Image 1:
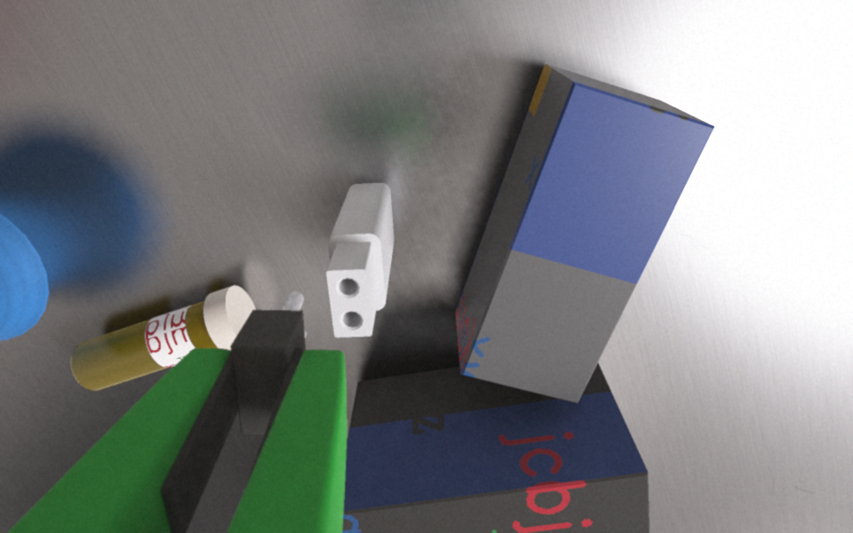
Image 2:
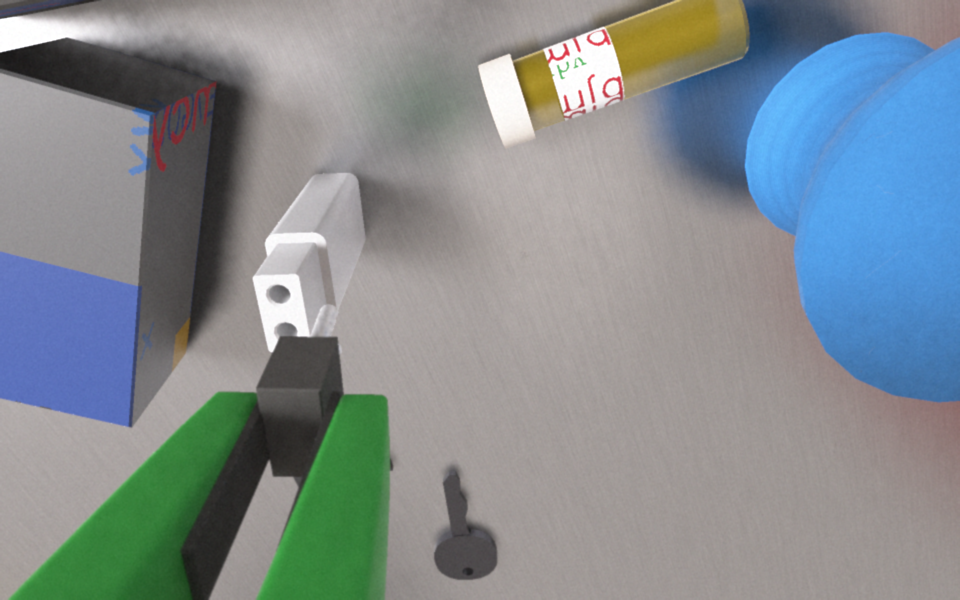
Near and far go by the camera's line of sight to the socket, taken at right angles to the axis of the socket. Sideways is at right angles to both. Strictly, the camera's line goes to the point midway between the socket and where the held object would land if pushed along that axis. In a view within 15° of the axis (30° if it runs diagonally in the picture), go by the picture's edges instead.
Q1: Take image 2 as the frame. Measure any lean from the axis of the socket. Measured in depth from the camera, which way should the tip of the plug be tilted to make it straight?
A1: Away from the camera

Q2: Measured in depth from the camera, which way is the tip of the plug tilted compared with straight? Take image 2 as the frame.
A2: Toward the camera

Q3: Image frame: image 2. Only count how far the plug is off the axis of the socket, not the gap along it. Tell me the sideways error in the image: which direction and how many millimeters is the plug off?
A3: Right, 9 mm

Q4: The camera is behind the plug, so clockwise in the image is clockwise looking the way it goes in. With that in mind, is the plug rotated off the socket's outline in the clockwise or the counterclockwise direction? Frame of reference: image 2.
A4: It's rotated off in the clockwise direction.

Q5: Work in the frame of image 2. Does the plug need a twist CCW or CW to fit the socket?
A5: It needs a 3° twist CCW.
